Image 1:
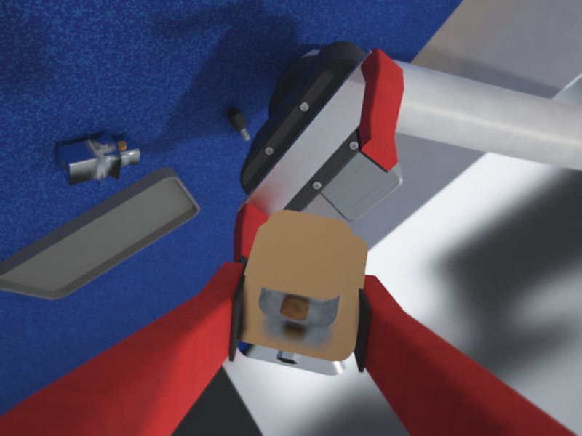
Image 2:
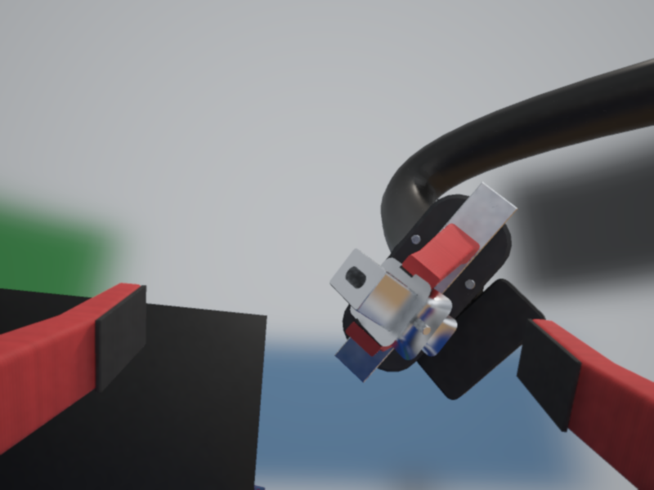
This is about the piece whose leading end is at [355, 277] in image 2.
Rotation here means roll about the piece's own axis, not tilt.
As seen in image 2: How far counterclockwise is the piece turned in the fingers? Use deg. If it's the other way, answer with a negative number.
+8

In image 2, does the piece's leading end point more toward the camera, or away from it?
Toward
